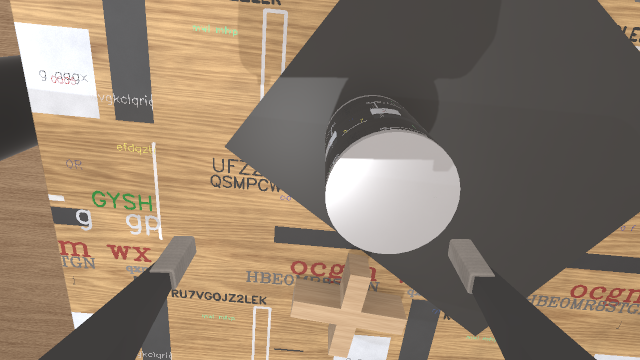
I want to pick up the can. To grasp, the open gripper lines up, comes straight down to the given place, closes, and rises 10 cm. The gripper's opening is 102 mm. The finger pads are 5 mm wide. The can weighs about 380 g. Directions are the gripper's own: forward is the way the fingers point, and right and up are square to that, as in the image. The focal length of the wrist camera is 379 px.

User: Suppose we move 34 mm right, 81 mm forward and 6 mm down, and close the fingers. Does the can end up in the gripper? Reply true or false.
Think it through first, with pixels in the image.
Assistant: Open fingertips: [294, 181] and [462, 183]
Their height above the table: 87 mm
Way in: clear.
The fingers overlap it by 23 mm from their tips.
Width at the pads: 74 mm
Once gripped, the pads press on it head-on.
Weight: about 380 g
Center of mass: [379, 163], 1 mm horizontally from the middle of where it's gripped
The pads can hold that.
Answer: true

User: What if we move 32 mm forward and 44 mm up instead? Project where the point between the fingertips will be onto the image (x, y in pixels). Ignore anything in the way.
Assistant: [323, 118]

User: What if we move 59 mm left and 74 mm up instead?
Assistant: [145, 52]
